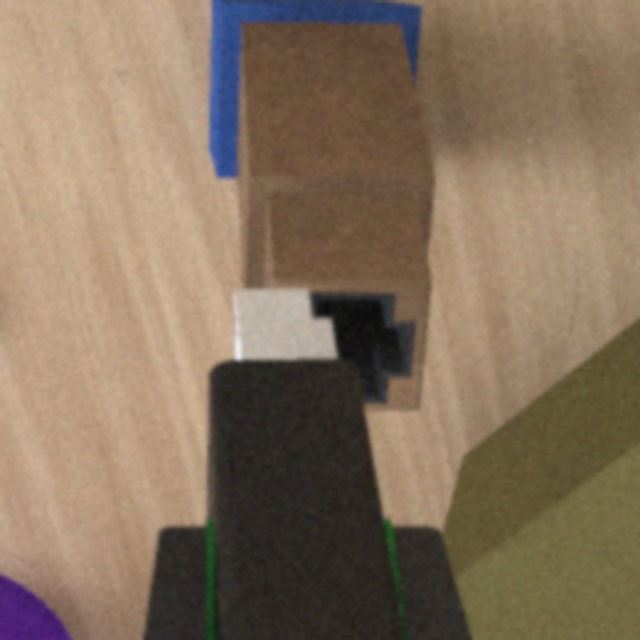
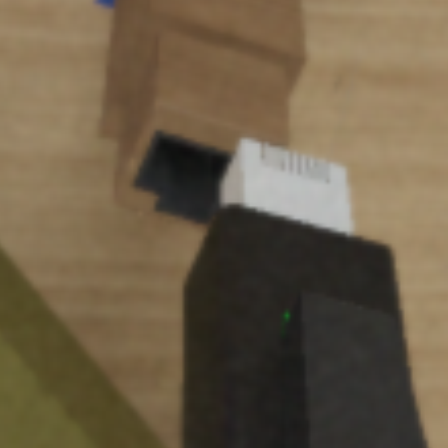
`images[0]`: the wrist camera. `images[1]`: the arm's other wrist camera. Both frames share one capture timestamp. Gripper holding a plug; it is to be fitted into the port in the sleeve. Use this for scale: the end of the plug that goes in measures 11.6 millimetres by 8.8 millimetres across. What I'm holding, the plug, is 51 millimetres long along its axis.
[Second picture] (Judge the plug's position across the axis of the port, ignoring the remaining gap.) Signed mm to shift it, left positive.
9.1 mm
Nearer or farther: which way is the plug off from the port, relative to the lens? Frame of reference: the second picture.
Nearer
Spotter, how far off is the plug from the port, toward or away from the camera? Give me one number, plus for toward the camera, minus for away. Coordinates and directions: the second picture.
+5.2 mm
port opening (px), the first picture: [348, 348]
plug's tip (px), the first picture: [270, 339]
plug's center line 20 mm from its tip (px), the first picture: [285, 481]
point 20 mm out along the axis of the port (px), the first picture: [365, 485]
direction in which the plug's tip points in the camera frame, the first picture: [-0.03, -0.48, 0.88]
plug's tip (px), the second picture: [282, 175]
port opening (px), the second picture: [200, 175]
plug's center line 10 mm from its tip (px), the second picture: [286, 234]
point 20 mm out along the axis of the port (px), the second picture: [198, 289]
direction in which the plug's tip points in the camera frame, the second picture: [0.00, -0.51, 0.86]
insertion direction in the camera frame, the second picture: [0.00, -0.49, 0.87]
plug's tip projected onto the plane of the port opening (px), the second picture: [280, 135]
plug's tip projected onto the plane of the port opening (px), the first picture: [267, 293]
